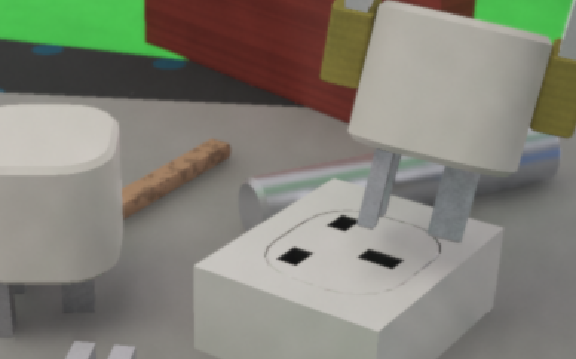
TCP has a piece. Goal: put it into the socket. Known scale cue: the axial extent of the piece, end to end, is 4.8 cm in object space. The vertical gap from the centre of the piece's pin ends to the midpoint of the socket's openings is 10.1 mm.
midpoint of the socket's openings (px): (353, 249)
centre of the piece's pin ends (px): (411, 230)
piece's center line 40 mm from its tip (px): (457, 55)
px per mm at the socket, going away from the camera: 1.9
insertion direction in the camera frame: [-0.01, 0.85, 0.53]
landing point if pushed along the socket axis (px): (408, 269)

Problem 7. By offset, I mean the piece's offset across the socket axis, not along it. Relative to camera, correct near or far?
Far

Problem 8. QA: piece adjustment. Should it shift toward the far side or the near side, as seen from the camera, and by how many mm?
Far side, 7.9 mm

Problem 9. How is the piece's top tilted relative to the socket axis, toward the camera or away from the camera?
away

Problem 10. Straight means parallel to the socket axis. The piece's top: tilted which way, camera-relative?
Away from the camera.

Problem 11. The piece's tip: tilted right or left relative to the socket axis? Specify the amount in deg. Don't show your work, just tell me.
left, 10 degrees

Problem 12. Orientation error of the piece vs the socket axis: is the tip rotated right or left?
left

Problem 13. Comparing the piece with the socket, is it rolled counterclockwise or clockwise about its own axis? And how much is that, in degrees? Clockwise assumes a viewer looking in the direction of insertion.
counterclockwise, 21 degrees
